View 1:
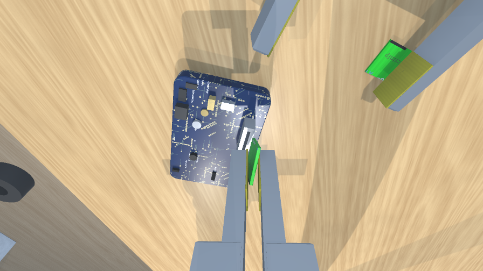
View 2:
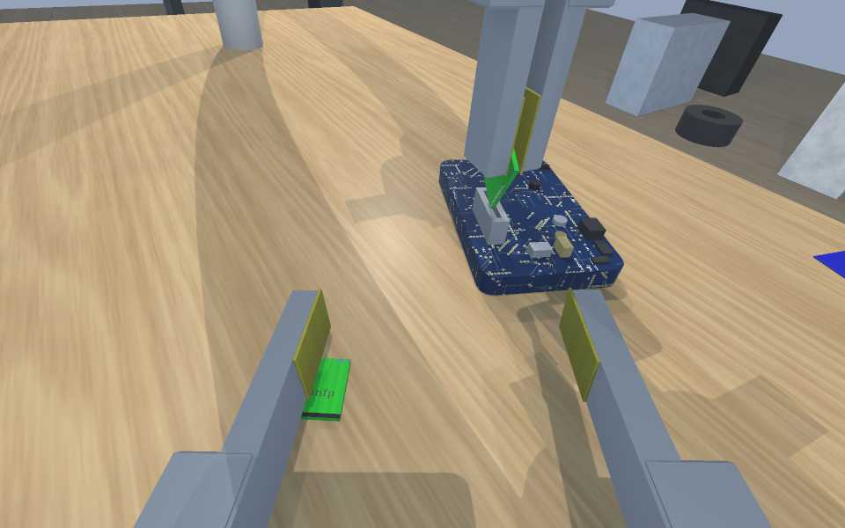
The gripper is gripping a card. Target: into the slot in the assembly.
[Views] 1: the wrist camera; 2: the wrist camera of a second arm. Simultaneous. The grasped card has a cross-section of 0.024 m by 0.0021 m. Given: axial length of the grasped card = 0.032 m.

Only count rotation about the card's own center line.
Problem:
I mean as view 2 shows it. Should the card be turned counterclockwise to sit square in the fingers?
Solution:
Yes
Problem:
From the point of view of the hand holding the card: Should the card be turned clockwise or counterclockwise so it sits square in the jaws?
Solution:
Counterclockwise
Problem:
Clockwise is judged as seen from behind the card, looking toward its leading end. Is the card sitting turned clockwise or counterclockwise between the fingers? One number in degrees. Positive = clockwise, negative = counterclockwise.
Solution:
13
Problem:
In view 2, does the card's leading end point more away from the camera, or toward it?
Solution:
Away
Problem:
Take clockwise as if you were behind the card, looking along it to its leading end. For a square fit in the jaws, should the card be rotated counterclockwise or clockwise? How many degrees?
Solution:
Counterclockwise, 13°
